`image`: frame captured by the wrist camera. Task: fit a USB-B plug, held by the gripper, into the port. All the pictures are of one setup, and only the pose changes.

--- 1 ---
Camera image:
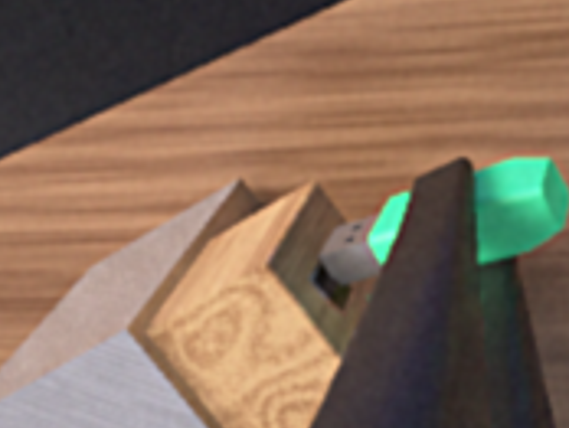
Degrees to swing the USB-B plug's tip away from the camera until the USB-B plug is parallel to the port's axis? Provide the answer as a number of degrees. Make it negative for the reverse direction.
-4

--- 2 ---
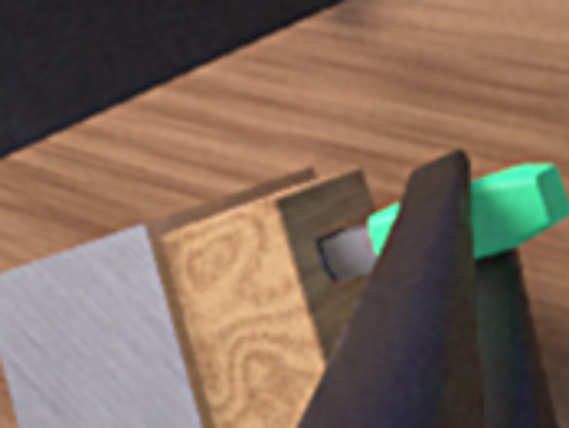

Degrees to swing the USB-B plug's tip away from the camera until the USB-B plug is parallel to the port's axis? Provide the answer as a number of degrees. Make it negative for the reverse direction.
0

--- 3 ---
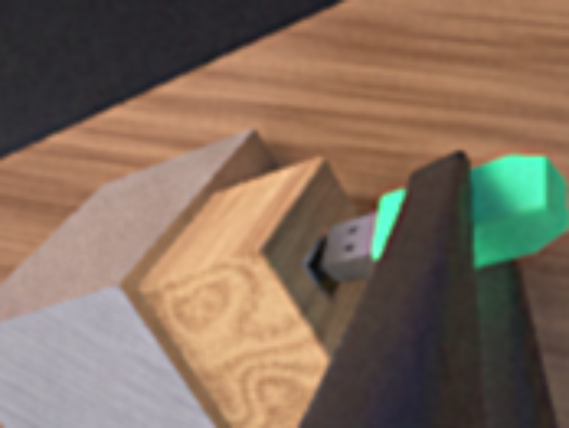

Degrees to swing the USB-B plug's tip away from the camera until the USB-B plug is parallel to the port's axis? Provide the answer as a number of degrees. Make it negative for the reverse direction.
0

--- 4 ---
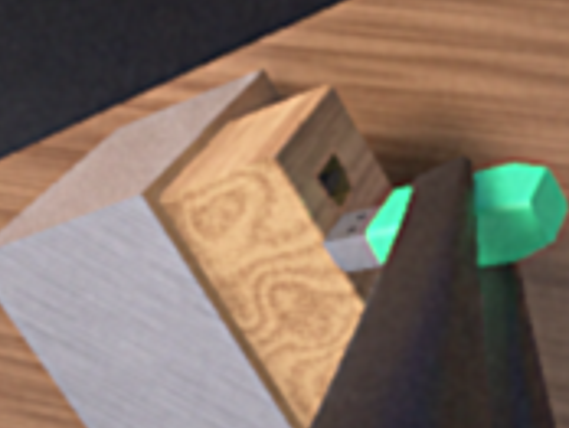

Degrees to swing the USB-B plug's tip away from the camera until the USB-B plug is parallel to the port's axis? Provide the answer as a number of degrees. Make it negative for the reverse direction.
-8

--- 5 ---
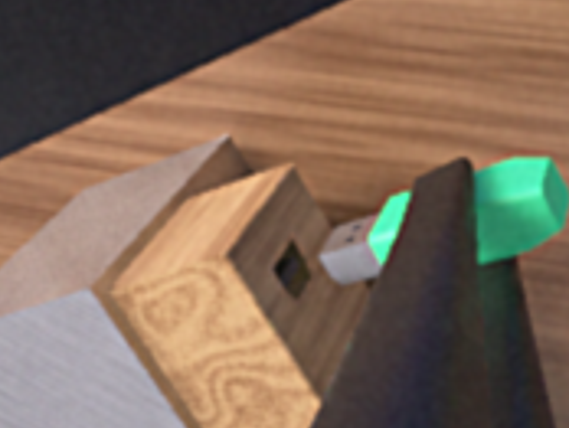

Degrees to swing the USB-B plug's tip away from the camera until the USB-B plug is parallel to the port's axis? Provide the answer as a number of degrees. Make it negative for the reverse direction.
0

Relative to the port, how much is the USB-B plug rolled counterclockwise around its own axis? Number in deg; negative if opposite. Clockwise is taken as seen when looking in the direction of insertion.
0

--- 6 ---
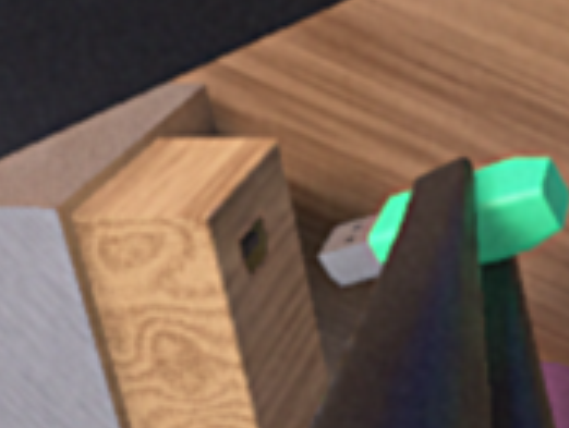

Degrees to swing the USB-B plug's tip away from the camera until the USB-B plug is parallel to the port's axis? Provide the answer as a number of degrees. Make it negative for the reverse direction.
-12

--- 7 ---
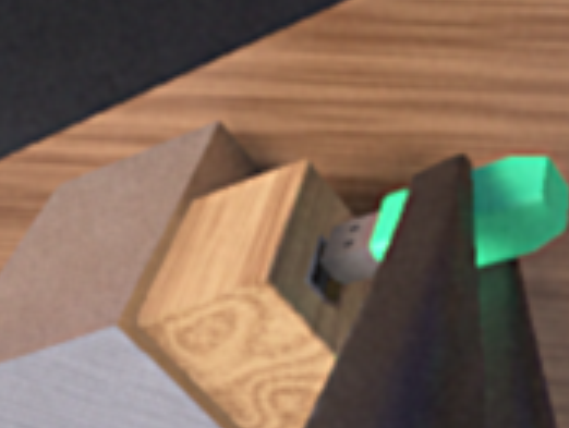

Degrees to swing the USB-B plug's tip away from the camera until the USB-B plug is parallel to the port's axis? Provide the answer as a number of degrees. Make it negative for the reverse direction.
-3

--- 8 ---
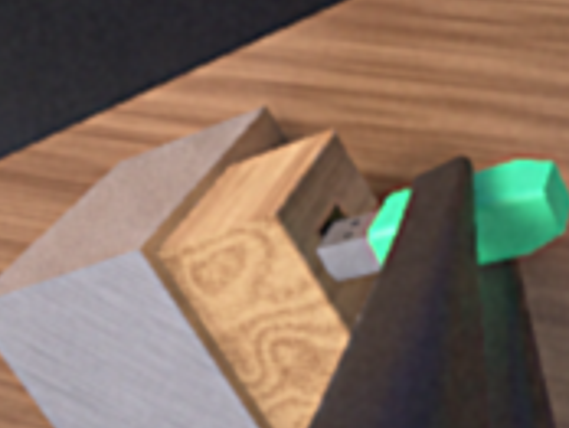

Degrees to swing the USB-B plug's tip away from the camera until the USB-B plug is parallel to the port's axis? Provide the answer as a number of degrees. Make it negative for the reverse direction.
+1
